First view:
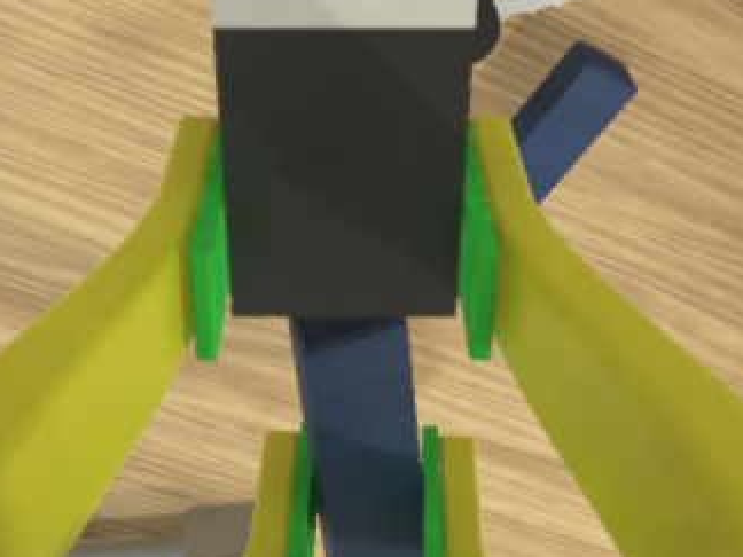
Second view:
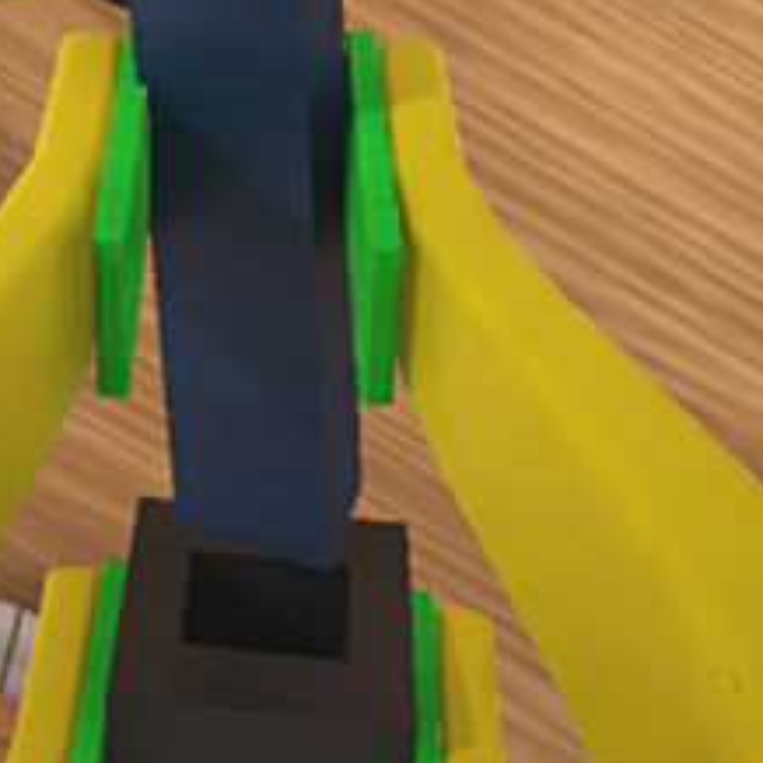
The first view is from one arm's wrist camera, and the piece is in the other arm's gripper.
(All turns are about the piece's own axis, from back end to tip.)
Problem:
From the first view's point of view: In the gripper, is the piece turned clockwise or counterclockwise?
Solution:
counterclockwise
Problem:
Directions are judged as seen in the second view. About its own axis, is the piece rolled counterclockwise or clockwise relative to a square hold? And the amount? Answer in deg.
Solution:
clockwise, 20°
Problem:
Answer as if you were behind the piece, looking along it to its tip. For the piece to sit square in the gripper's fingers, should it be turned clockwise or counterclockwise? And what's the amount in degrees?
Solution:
counterclockwise, 20°
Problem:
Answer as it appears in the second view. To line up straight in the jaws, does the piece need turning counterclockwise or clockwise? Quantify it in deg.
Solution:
counterclockwise, 20°
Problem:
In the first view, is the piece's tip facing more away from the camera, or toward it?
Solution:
toward
